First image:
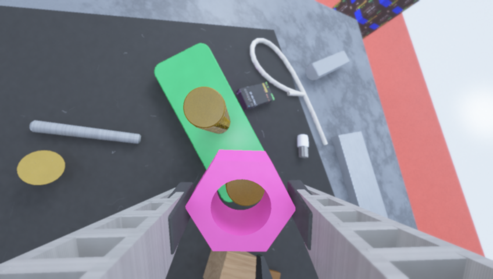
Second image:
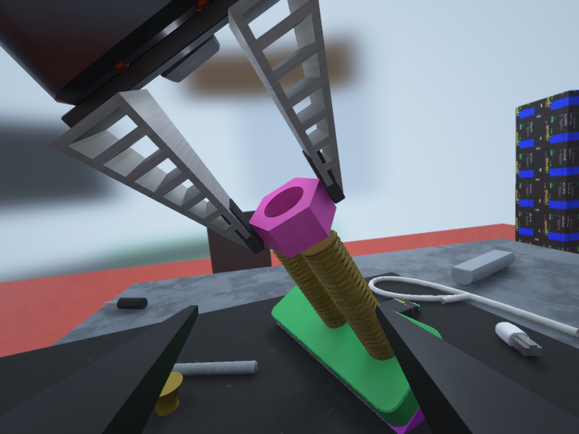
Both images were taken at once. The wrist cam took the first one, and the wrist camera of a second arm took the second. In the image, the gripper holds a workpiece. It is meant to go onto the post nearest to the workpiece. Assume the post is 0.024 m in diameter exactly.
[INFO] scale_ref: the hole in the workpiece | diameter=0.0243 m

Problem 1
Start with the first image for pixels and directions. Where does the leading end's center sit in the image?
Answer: [240, 187]
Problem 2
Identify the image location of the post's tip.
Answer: [246, 185]
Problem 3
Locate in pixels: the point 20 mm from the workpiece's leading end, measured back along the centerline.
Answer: [241, 207]
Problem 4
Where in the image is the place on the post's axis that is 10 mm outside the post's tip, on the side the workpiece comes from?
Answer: [247, 190]
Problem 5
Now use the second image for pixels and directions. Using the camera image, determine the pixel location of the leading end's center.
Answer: [302, 228]
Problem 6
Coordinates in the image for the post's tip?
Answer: [317, 241]
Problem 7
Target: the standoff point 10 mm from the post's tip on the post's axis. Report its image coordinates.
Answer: [308, 227]
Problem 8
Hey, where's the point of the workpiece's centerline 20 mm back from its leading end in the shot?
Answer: [283, 201]
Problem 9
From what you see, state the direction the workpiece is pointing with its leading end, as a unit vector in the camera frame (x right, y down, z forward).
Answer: [0.52, 0.71, 0.47]
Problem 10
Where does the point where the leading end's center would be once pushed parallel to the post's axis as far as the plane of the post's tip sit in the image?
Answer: [311, 243]
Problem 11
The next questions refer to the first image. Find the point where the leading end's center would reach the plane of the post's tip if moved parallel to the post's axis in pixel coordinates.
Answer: [240, 183]
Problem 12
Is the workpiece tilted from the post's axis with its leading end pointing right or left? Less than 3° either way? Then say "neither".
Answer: neither
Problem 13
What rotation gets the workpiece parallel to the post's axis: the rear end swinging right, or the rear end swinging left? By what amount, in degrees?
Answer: right, 1.0°
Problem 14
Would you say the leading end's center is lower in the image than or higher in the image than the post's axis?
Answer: higher
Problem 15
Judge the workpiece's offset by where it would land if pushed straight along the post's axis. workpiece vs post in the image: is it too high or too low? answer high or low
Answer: high
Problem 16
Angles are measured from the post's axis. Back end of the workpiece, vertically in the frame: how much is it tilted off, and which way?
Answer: 9.1°, down
